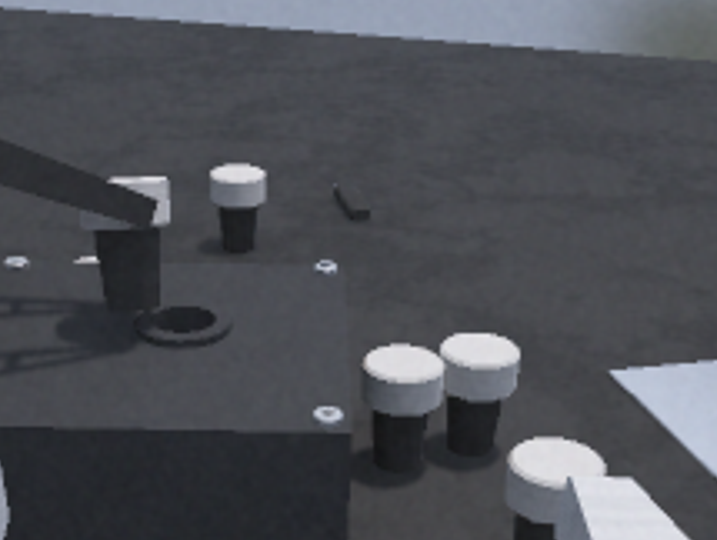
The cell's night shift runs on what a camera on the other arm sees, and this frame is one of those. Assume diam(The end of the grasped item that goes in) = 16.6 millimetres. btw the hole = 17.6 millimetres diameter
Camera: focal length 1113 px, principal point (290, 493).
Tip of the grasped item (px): (133, 308)
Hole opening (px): (183, 319)
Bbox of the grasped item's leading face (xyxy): [106, 304, 160, 311]
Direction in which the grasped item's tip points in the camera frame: [0.05, 0.96, 0.28]
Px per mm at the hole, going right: 3.8
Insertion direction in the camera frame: [-0.01, 0.84, 0.54]
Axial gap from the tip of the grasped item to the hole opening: 4.3 mm
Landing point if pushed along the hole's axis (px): (134, 323)

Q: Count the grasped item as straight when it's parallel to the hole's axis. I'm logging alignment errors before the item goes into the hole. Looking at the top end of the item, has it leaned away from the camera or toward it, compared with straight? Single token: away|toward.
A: away

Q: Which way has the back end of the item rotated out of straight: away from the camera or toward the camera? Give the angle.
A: Away from the camera, 17°

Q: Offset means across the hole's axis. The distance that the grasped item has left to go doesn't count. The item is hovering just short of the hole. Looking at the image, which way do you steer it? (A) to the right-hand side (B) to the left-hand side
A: A
